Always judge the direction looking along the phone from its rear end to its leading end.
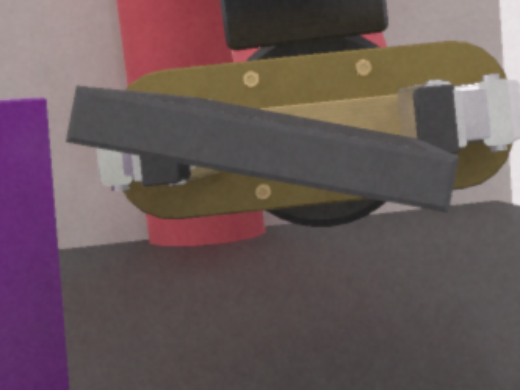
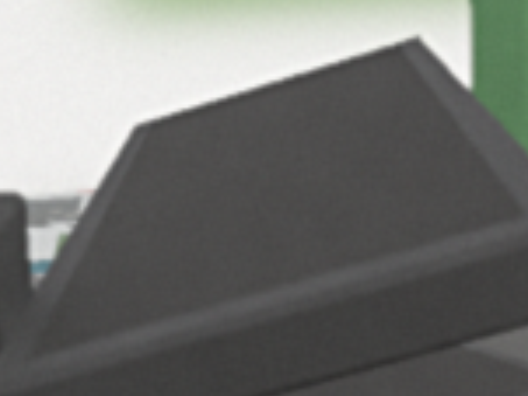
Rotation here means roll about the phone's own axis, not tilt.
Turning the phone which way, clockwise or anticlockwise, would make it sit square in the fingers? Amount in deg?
clockwise, 17°

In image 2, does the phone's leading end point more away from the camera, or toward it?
away
